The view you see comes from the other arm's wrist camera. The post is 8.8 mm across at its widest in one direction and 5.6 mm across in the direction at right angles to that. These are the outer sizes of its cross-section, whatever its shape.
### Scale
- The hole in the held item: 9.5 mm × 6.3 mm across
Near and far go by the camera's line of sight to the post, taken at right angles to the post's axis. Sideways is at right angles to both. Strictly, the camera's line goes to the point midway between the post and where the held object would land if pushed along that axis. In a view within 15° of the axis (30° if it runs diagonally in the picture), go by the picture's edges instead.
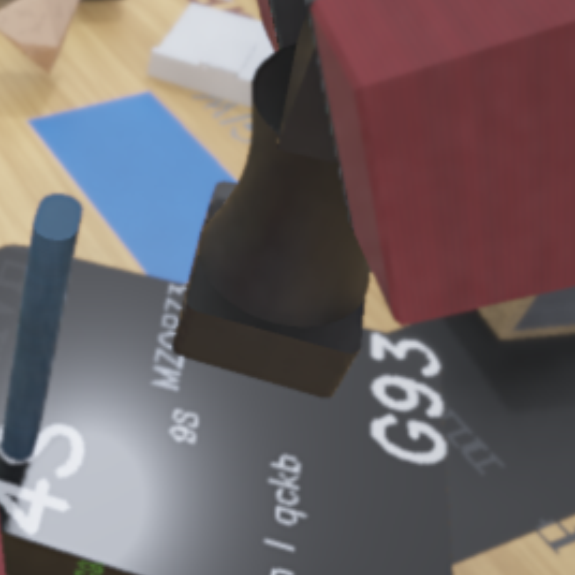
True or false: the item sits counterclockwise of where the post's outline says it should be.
False.

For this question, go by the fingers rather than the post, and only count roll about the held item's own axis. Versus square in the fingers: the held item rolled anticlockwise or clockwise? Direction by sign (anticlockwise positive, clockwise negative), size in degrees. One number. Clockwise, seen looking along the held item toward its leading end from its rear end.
-20

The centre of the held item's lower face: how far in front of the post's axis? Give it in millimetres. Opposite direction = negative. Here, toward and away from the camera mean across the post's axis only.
8.4

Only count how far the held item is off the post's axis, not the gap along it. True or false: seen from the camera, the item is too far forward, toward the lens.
True

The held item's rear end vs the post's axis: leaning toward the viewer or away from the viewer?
Toward

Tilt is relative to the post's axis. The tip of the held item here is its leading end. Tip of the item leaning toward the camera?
No

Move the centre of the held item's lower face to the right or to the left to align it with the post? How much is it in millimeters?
Left, 24.9 mm

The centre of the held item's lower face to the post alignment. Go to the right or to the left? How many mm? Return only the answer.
Left, 24.9 mm
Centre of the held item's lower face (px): (261, 308)
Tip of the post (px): (58, 215)
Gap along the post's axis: 1.9 mm
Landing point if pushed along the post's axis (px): (257, 319)
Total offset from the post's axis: 26.2 mm
